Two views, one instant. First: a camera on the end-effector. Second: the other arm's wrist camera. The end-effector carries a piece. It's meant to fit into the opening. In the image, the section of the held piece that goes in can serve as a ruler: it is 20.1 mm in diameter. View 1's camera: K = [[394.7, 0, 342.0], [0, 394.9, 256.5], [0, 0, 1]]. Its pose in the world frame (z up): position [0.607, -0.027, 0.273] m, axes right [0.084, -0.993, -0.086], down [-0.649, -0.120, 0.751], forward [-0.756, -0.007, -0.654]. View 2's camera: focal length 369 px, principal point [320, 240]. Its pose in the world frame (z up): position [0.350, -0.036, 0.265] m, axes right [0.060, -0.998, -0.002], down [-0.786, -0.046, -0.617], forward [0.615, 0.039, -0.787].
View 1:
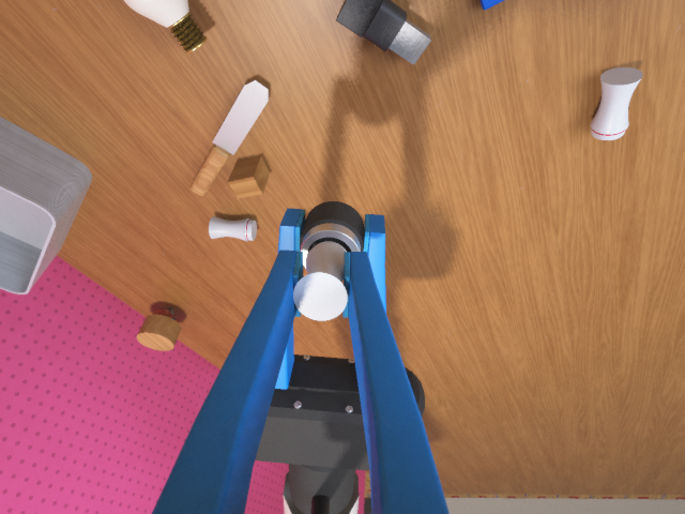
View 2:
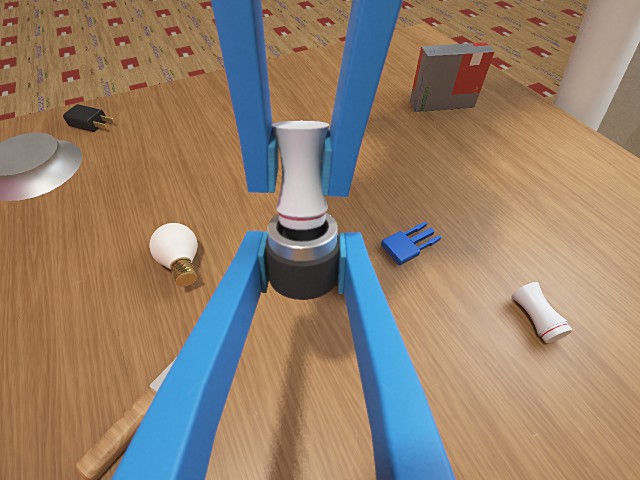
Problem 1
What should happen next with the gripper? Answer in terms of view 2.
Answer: Tilt the piece's tail end 11.9° towards the camera, pivoting on its leading end. Then slide it straight in.
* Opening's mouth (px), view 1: [329, 256]
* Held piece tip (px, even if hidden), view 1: [329, 259]
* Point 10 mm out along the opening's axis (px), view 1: [328, 268]
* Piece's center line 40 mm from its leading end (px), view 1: [320, 297]
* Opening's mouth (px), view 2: [302, 225]
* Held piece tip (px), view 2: [302, 220]
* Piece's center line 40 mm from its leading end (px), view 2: [300, 125]
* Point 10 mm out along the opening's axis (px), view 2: [302, 206]
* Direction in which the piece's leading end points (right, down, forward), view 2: [0.00, 0.90, 0.43]
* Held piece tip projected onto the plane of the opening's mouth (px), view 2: [302, 225]
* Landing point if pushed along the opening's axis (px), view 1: [329, 256]

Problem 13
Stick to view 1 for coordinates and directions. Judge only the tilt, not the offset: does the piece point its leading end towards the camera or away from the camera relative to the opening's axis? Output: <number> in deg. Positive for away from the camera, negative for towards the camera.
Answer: 11.8

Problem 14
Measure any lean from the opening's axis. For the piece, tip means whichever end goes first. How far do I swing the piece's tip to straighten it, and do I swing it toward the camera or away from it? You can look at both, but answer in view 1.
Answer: 11.8°, toward the camera

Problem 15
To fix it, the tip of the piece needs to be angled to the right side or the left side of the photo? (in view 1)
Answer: It needs to be angled to the left side.

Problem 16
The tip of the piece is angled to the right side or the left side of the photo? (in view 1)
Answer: It is angled to the right side.
